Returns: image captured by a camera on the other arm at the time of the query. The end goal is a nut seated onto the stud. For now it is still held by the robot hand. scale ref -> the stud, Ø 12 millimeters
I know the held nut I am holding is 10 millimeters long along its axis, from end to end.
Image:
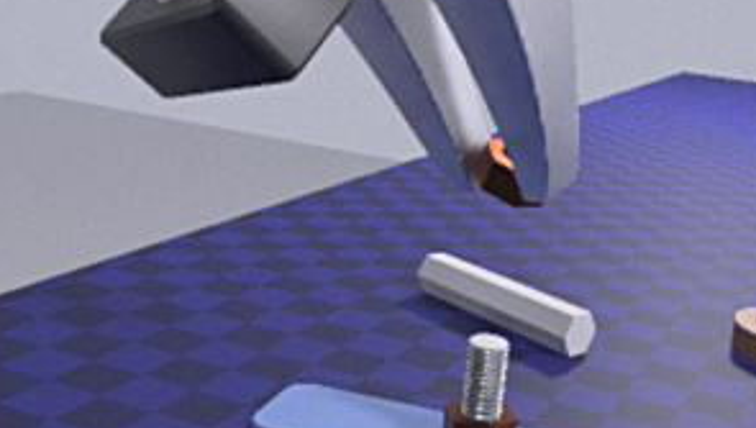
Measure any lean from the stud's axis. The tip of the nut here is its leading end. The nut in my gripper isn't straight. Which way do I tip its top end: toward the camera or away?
Away from the camera.

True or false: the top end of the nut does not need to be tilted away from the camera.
False

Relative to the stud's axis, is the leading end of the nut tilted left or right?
Left

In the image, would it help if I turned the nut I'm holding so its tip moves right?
Yes

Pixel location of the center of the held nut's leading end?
(506, 188)

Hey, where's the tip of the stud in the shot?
(489, 341)

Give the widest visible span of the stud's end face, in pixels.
40 px

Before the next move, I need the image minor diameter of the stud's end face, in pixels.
14 px

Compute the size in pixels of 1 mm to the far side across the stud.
1.2

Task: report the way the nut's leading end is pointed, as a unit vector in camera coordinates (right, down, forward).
[-0.41, 0.84, 0.35]

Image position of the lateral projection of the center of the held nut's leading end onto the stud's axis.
(506, 188)

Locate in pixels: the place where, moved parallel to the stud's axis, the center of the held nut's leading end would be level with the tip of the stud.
(489, 341)
